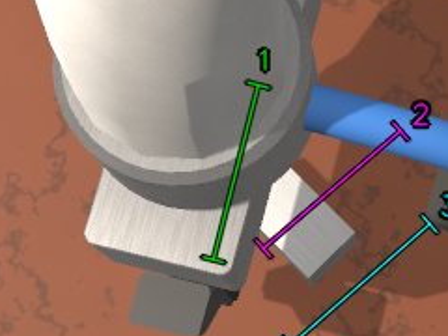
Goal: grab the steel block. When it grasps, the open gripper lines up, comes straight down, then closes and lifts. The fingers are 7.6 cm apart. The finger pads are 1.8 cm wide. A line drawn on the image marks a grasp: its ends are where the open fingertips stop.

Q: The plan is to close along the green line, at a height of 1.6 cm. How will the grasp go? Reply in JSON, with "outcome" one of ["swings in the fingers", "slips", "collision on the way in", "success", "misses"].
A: {"outcome": "slips"}
